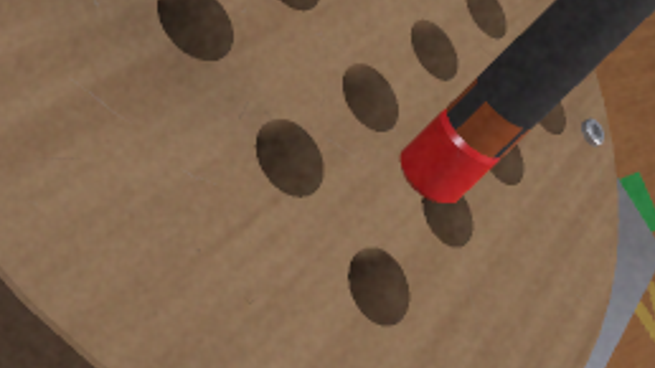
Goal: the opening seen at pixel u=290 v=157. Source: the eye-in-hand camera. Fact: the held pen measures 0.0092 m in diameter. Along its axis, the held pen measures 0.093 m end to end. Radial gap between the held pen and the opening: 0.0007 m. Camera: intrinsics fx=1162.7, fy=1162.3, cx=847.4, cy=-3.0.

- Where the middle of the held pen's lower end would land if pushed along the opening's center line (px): [336, 224]
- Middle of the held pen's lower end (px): [425, 180]
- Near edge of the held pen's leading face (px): [411, 187]
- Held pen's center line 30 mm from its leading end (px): [593, 16]
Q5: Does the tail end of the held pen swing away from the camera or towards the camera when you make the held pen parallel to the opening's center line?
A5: Towards
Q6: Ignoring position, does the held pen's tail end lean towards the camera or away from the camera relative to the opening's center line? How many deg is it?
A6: Away, 8°
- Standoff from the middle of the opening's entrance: 14.4 mm
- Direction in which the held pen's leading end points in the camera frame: [-0.72, 0.68, 0.12]
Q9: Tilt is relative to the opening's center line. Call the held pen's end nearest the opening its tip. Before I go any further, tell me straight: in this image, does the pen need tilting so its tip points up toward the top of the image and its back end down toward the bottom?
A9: Yes
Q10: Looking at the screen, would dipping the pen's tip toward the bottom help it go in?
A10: No
